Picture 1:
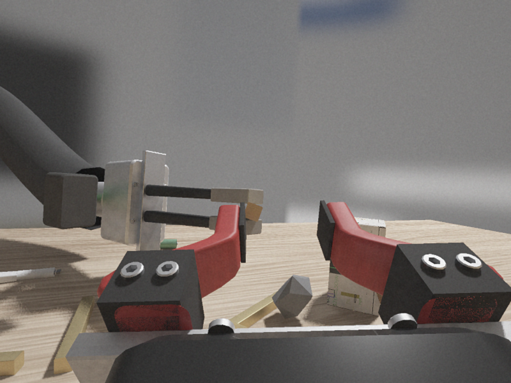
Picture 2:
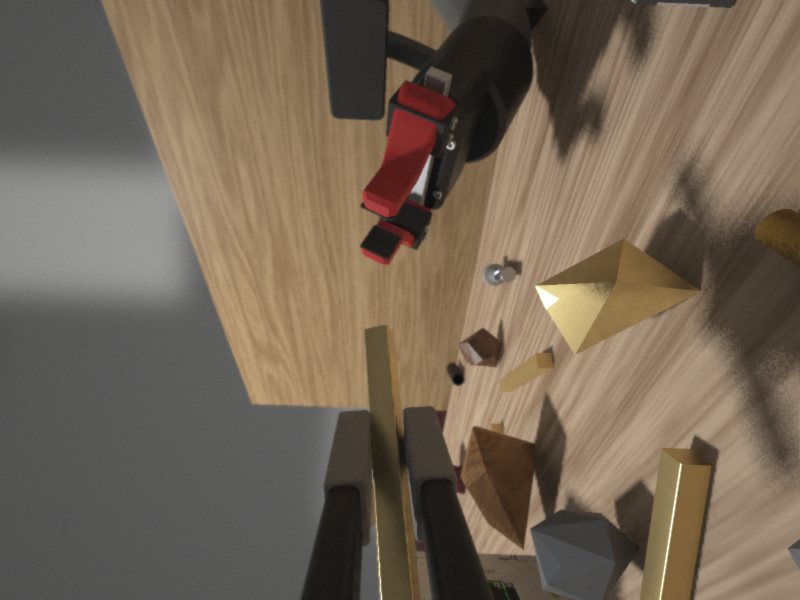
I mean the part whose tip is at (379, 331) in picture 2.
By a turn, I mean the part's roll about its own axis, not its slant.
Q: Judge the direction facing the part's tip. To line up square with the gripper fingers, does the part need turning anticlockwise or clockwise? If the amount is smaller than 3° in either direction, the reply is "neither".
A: anticlockwise

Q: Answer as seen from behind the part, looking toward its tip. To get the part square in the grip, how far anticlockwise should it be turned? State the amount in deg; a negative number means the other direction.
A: -17

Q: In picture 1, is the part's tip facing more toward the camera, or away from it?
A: toward

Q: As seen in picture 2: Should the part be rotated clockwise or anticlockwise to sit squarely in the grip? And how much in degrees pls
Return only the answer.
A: clockwise, 17°

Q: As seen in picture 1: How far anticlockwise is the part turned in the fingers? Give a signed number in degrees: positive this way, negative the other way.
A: -17

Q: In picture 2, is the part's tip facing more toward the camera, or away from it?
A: away
